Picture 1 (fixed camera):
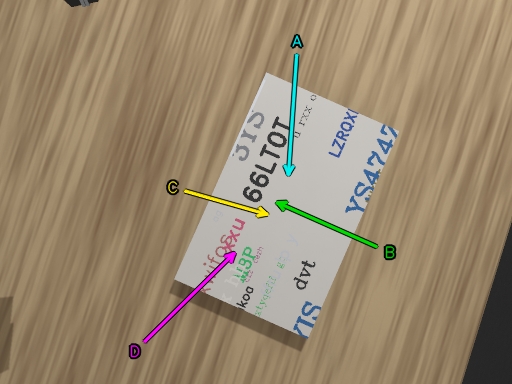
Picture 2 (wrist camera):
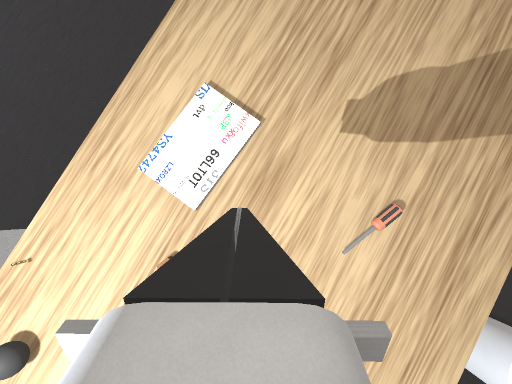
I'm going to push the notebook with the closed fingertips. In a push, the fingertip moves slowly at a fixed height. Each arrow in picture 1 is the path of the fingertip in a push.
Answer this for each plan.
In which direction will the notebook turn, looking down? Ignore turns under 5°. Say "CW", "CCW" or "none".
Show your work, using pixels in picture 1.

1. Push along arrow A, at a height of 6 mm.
Center of mass: (286, 204)
Path: (296, 55) to (288, 174)
The line of the push goes through the center of mass.
That leaves almost no lever to turn it.
Answer: none
